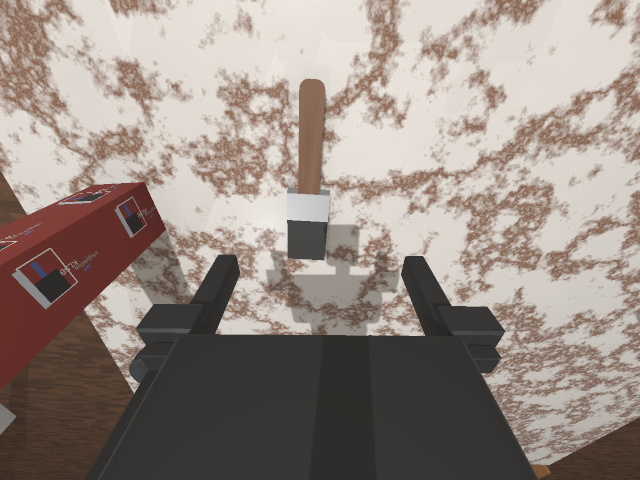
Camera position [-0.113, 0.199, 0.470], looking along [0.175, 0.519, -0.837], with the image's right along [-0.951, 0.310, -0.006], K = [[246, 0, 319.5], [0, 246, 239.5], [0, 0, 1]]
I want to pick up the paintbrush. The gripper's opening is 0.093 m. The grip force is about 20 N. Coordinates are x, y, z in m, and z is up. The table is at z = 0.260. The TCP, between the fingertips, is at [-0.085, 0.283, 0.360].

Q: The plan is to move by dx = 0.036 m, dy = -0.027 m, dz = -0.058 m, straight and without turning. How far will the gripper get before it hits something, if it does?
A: All the way

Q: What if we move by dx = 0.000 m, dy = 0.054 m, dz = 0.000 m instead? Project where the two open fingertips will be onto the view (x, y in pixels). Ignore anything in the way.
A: [276, 321] and [412, 322]

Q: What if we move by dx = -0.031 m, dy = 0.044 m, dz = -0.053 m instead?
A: [316, 253] and [428, 254]

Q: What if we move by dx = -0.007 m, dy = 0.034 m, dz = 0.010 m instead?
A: [272, 312] and [425, 313]

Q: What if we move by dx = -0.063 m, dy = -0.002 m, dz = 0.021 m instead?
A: [348, 256] and [554, 257]

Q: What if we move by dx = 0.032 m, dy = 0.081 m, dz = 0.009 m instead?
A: [249, 363] and [376, 364]

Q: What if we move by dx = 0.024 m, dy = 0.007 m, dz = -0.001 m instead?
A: [209, 279] and [362, 280]

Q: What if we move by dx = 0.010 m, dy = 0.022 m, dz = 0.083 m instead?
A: [177, 469] and [448, 471]

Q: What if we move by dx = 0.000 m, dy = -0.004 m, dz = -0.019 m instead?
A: [244, 238] and [392, 239]
